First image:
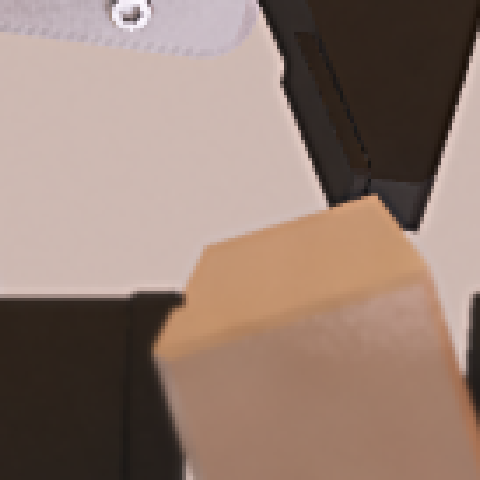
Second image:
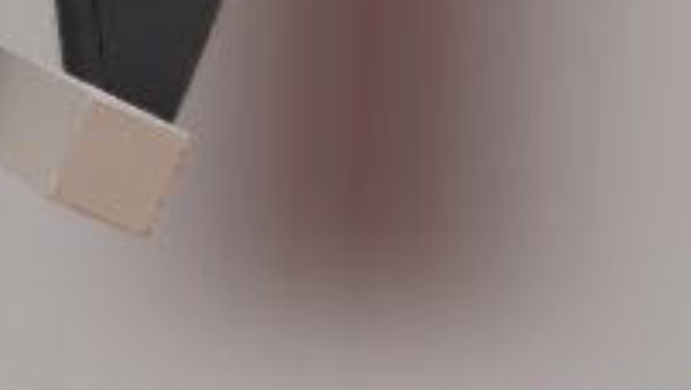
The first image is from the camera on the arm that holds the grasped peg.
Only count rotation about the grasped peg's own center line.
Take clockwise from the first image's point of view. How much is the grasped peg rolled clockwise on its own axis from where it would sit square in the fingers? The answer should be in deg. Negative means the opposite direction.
-17
